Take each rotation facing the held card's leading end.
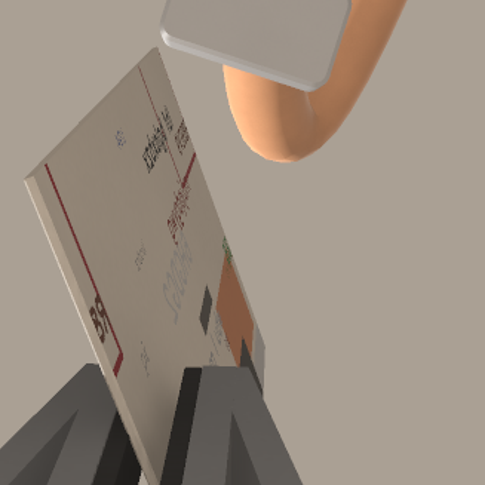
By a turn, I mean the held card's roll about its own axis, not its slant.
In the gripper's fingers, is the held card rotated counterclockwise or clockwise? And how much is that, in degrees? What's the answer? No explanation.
clockwise, 19.6 deg

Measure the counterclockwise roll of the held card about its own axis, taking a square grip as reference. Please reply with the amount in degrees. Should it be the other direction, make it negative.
-19.6
